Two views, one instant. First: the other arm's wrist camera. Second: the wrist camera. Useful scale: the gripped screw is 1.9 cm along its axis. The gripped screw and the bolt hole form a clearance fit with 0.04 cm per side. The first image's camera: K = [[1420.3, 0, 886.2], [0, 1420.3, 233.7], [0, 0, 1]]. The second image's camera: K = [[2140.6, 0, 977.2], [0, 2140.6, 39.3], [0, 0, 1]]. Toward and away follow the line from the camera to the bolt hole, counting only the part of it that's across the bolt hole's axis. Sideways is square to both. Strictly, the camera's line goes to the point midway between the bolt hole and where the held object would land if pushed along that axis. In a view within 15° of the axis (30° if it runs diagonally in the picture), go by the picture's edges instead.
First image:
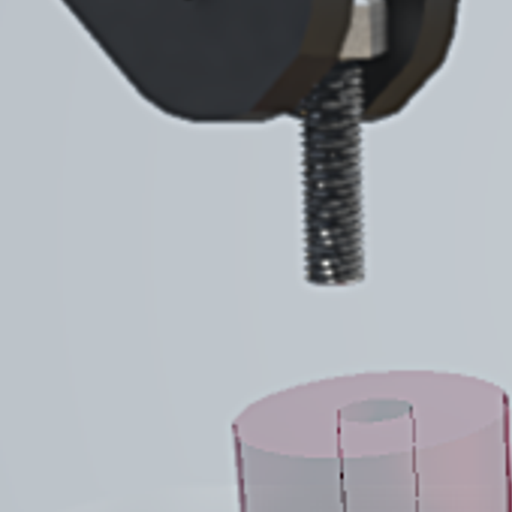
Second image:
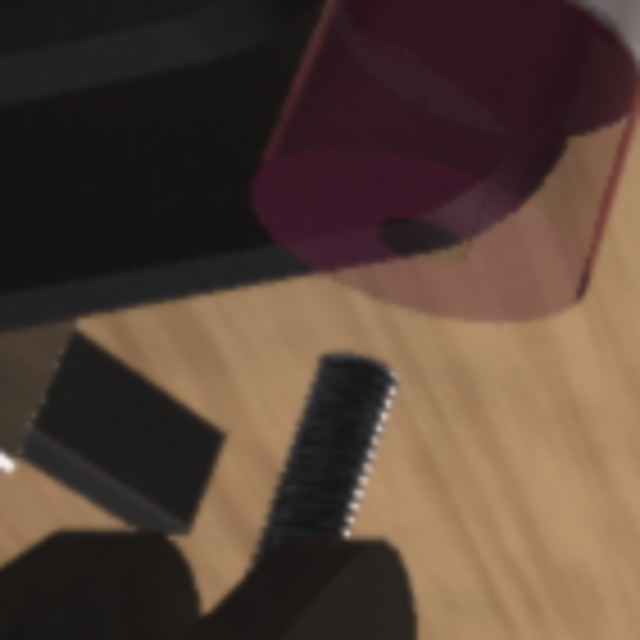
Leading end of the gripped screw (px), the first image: (334, 279)
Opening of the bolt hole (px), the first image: (375, 410)
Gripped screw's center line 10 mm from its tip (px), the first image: (331, 131)
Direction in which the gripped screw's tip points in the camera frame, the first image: [-0.07, 0.97, 0.23]
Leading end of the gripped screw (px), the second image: (360, 367)
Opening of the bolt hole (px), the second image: (421, 241)
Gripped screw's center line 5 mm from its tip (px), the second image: (327, 467)
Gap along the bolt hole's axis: 9 mm
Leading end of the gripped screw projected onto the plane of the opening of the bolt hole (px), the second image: (416, 212)
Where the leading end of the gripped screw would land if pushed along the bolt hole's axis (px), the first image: (343, 401)
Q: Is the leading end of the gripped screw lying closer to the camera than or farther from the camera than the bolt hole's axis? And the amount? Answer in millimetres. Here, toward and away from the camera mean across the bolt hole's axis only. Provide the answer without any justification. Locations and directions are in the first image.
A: 2 mm farther
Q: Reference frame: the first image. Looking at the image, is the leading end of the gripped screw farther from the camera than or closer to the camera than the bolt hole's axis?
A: Farther
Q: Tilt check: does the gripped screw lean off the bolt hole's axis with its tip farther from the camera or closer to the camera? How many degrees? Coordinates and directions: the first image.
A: 2° farther
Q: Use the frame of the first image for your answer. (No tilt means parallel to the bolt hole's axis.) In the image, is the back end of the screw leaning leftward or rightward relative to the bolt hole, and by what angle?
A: Rightward, 2°
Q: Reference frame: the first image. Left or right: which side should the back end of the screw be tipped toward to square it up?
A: Left
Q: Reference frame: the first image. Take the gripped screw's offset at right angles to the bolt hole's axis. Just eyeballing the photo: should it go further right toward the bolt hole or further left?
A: It should go further right.
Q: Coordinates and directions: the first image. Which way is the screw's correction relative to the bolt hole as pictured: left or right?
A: Right
